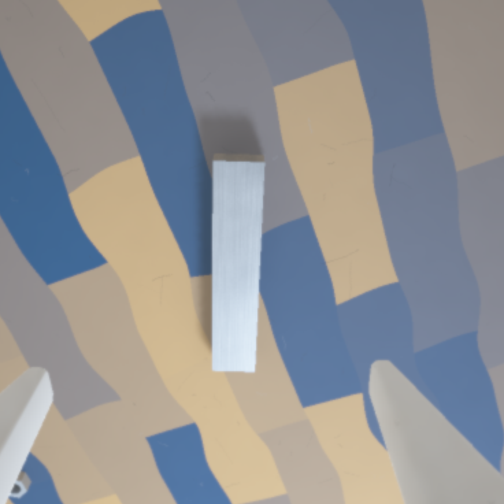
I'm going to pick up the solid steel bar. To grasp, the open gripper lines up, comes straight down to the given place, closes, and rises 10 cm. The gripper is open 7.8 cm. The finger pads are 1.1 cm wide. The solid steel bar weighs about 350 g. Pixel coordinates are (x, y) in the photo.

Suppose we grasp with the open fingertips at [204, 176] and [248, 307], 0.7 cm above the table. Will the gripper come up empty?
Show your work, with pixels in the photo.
Way in: a finger hits the solid steel bar at [242, 320].
Answer: Yes
